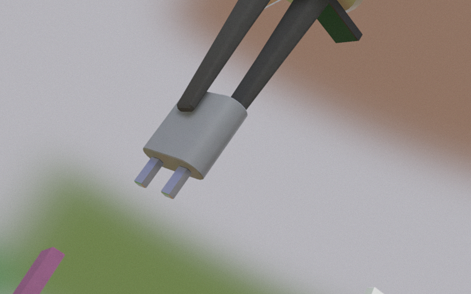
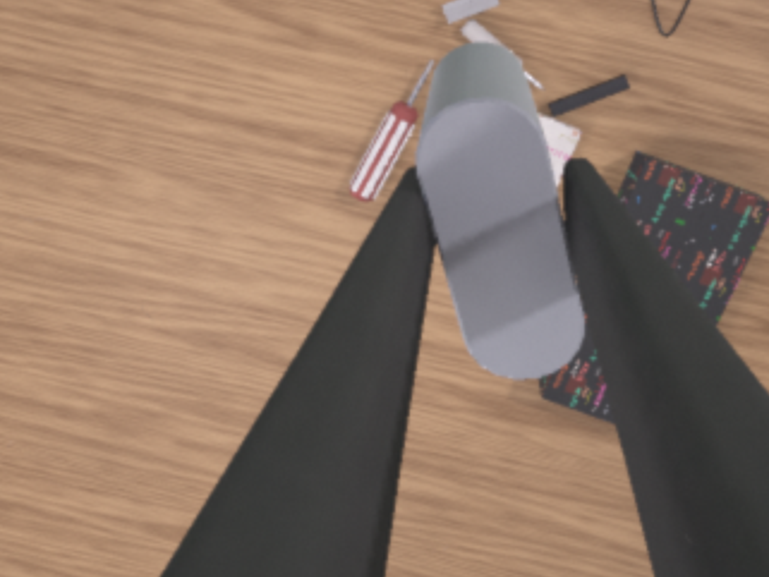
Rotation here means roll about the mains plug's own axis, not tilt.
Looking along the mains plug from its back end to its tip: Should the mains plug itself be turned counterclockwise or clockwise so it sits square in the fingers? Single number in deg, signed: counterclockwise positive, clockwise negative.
-10
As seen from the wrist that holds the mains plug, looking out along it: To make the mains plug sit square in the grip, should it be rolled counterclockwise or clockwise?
clockwise
